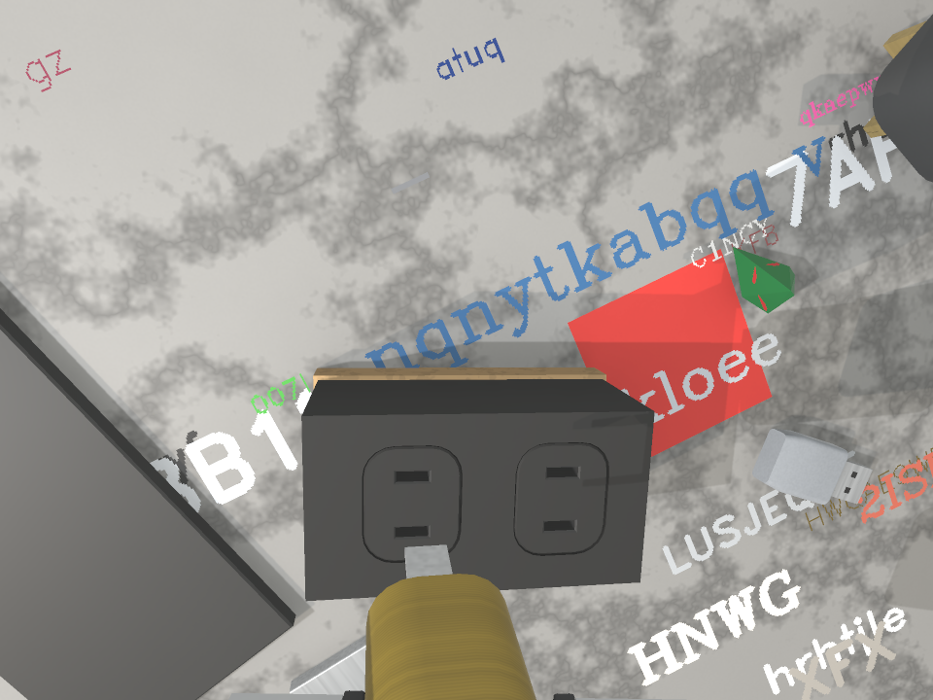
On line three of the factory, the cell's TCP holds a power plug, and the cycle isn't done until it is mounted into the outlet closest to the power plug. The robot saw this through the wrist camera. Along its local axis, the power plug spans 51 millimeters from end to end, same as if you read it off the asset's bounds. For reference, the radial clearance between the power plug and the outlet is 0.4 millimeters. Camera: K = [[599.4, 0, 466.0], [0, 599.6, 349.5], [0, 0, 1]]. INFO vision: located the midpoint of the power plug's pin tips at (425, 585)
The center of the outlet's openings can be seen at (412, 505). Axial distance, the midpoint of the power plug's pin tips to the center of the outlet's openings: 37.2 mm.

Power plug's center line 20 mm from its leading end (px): (438, 689)
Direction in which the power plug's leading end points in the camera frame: [-0.15, -0.26, 0.95]
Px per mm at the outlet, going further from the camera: 4.3
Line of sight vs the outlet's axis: 25°
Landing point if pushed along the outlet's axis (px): (412, 488)
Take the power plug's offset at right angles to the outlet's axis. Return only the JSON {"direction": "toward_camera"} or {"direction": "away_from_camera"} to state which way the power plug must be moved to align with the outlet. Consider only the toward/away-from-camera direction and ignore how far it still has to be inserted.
{"direction": "away_from_camera"}
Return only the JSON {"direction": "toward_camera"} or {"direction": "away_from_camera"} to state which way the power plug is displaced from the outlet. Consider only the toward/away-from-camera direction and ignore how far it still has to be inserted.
{"direction": "toward_camera"}
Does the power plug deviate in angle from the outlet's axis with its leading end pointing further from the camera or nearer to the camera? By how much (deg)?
Nearer, 5°
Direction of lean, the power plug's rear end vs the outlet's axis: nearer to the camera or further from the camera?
Further
